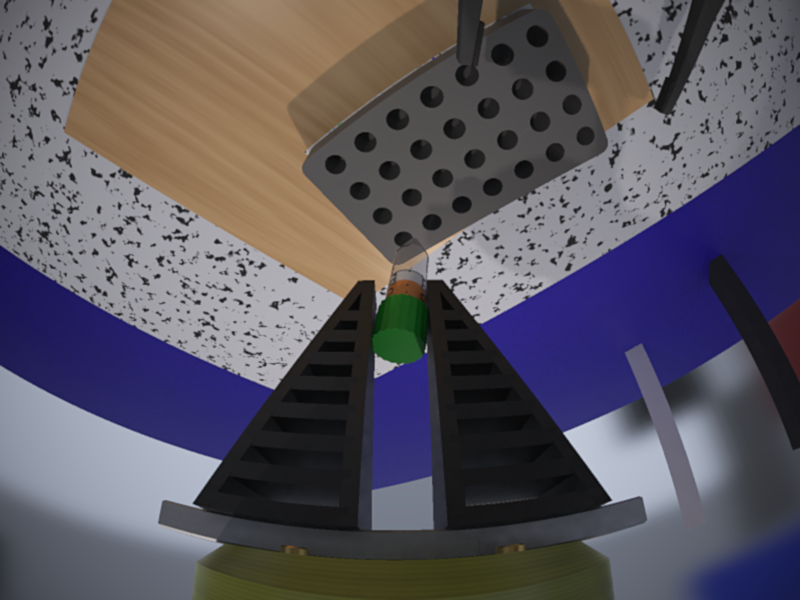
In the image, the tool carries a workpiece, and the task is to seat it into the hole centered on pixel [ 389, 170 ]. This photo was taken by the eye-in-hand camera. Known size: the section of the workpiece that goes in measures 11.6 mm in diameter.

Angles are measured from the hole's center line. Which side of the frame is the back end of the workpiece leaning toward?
Left

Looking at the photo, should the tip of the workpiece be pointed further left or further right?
It should be pointed further left.

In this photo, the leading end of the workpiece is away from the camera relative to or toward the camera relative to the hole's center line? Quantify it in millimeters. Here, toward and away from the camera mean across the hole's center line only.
8 mm toward

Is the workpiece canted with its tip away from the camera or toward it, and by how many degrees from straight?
Tip away from the camera, 2°

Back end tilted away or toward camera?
toward

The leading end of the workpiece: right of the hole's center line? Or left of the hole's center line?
Right

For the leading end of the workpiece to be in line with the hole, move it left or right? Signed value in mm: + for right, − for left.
-10

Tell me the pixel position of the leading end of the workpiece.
(414, 241)

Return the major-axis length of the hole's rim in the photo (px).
22

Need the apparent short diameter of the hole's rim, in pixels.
19

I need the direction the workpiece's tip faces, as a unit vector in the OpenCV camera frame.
[0.11, -0.67, 0.74]

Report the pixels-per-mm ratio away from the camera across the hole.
1.6

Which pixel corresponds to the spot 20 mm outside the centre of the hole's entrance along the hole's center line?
(388, 186)

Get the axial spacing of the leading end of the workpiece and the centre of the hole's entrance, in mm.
82

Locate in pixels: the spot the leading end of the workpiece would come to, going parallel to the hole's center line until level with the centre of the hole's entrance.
(408, 156)

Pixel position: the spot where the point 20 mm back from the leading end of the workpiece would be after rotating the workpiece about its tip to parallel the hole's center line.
(417, 277)
